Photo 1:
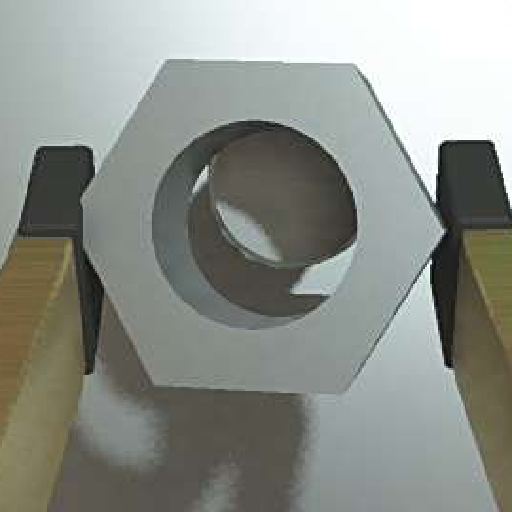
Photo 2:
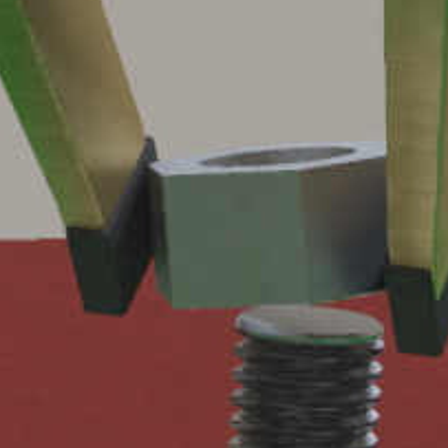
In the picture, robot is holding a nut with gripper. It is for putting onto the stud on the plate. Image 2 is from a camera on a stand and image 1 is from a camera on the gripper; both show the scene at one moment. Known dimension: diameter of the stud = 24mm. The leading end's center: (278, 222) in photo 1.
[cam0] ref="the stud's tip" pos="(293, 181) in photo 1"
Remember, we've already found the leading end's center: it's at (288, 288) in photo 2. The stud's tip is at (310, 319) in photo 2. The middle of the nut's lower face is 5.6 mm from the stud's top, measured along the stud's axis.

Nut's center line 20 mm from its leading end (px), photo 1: (253, 224)
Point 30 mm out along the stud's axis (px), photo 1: (298, 178)
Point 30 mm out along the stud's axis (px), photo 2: (322, 129)
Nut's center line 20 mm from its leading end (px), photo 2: (277, 159)
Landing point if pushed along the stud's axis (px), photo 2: (285, 323)
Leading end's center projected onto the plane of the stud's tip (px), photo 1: (278, 222)
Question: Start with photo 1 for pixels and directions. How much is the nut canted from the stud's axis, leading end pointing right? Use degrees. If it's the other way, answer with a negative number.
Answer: 9
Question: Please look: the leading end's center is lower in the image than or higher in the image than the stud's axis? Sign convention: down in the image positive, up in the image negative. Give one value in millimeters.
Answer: 5
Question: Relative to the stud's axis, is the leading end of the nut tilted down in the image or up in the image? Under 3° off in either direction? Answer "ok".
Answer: ok
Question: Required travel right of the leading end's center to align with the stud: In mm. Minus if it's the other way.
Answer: 2
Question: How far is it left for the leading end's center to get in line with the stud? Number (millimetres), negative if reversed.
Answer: -2
